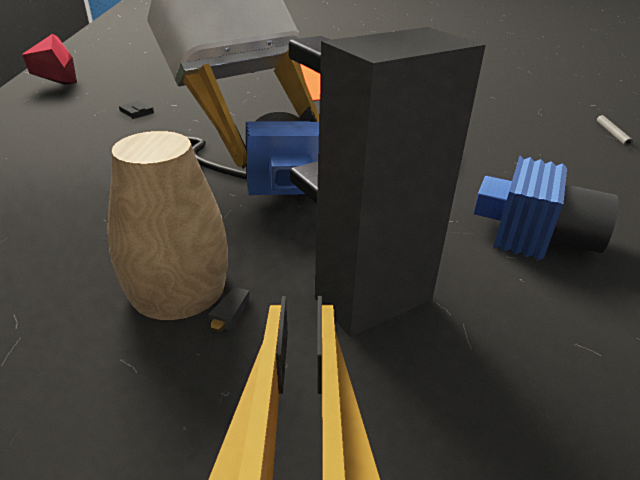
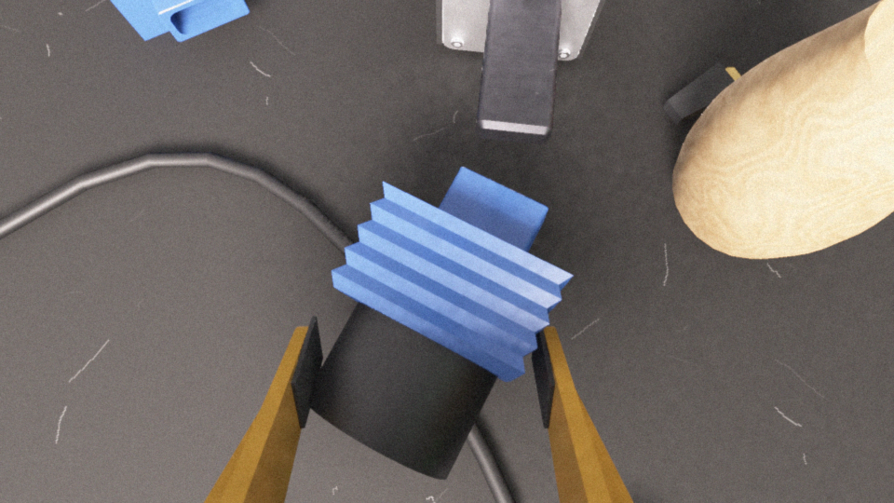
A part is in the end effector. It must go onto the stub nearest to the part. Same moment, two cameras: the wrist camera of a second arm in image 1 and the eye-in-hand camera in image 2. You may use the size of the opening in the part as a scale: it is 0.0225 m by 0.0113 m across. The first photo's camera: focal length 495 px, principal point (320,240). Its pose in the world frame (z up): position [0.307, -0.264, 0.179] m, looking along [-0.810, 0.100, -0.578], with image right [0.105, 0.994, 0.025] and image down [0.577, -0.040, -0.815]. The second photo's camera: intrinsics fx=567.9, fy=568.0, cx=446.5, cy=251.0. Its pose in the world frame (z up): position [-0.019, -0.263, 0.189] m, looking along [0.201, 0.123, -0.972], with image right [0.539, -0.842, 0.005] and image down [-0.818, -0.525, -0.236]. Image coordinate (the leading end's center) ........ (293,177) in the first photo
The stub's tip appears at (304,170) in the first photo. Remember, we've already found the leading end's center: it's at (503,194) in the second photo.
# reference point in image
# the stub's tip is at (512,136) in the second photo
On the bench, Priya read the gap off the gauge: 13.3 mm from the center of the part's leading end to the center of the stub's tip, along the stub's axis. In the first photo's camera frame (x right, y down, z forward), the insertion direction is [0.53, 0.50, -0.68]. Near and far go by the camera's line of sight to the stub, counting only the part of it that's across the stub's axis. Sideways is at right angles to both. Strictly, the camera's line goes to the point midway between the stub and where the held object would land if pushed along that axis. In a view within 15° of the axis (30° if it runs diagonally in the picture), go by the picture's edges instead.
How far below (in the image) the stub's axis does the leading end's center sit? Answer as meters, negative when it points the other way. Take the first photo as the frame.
0.007

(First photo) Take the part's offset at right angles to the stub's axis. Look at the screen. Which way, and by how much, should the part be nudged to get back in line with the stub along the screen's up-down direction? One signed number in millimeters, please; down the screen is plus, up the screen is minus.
-7 mm

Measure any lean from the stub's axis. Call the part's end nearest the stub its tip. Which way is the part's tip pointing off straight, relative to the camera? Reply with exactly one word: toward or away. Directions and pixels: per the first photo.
toward

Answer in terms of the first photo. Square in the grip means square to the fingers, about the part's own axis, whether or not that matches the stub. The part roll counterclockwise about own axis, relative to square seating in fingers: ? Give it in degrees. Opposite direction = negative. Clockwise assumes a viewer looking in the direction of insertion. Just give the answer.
4

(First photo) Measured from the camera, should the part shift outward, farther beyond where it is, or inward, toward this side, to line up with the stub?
Inward

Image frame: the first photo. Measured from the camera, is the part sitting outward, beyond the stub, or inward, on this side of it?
Outward

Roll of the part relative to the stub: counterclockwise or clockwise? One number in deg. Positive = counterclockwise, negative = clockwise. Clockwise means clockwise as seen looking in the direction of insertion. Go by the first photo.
4
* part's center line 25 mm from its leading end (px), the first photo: (288,161)
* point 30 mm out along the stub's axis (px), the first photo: (279,151)
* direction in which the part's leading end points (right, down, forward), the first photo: [0.19, 0.54, -0.82]
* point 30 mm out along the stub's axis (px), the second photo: (502,241)
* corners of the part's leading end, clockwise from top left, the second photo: (461,165), (549,207), (543,222), (463,184)
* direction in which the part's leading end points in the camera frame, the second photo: [0.47, -0.87, 0.17]
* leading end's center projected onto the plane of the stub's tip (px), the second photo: (507,152)
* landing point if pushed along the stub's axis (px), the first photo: (304,186)

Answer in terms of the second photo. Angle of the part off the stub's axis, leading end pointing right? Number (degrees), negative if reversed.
22

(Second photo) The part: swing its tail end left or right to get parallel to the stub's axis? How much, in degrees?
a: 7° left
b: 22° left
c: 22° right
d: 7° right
c
